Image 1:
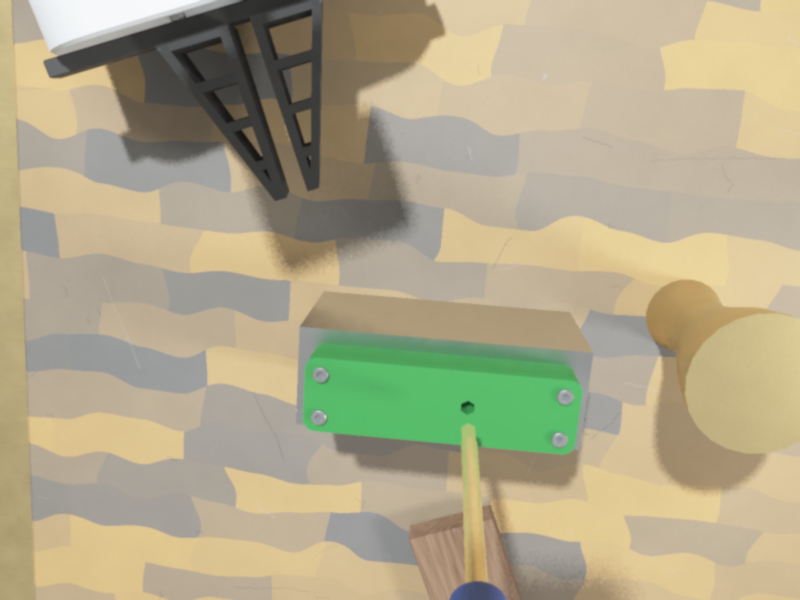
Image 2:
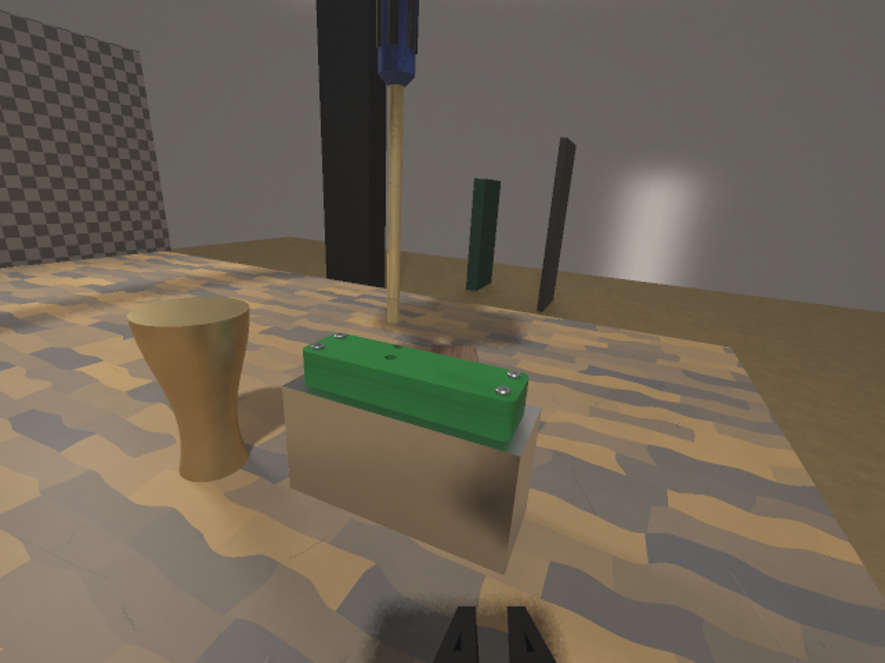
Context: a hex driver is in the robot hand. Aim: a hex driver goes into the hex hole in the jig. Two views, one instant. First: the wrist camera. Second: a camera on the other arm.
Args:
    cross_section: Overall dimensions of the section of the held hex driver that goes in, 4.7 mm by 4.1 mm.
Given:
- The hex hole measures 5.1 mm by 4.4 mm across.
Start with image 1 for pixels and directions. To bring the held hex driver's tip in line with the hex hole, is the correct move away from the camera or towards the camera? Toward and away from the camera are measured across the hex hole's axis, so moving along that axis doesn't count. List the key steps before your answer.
Image 1: tip at (468, 430), hex hole at (467, 407)
Image 2: tip at (392, 321), hex hole at (390, 357)
Let g be the gap along the axis, d the offset away from image 1's camera, and s the offset to the right in image 1
s ≈ -0.2 mm
In image 1 it looks 6.8 mm out along the axis: 0.39 g + 0.92 d = 6.8
In image 2 it looks 14.2 mm out along the axis: 0.92 g + 0.36 d + 0.15 s = 14.2
Solving: g = 15.1 mm, d = 1.0 mm
Final answer: towards
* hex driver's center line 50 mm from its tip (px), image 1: (473, 515)
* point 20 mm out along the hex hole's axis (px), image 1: (469, 433)
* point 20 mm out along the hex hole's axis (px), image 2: (391, 309)
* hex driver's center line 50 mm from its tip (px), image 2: (394, 187)
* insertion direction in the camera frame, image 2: [-0.06, 0.94, 0.33]
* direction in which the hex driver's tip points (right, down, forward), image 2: [-0.06, 0.94, 0.33]
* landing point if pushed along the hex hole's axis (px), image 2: (392, 356)
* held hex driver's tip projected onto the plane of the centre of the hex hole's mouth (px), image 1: (467, 410)
